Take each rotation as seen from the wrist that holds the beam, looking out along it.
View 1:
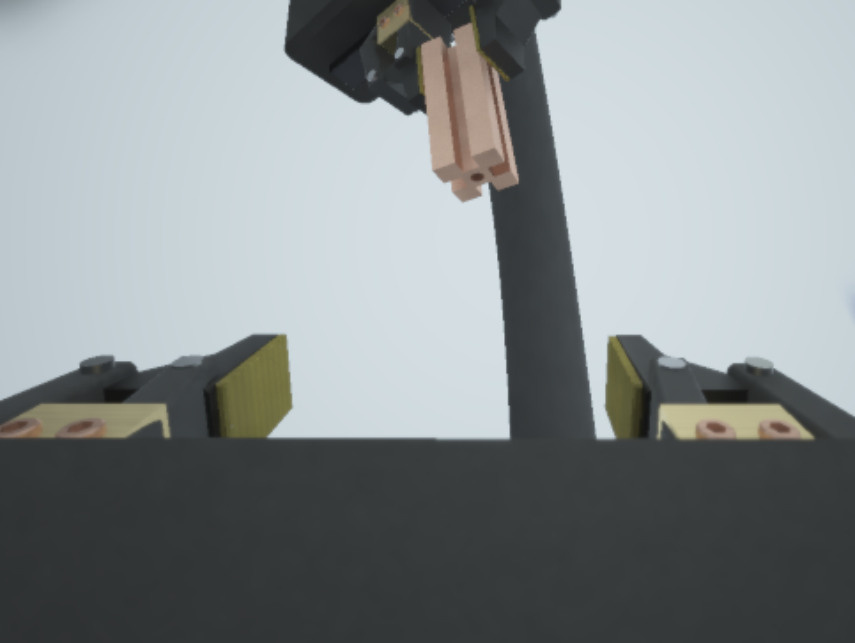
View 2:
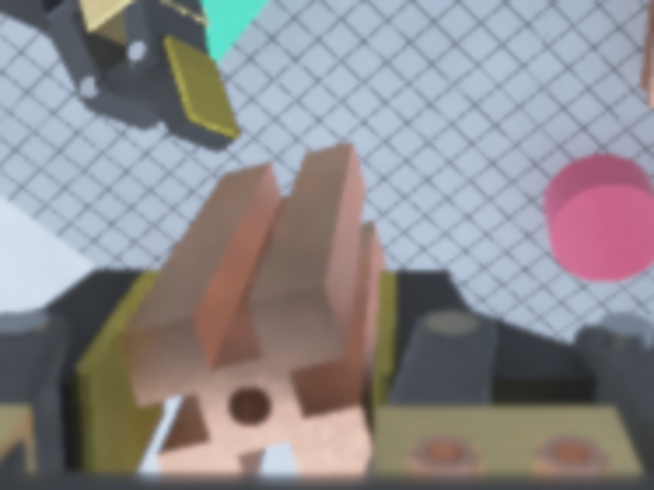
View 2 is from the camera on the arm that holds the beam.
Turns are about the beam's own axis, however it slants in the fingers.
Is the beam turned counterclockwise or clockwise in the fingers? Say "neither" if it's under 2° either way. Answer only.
Counterclockwise
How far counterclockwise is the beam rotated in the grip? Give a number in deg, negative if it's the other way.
15
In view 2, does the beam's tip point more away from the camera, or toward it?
Away
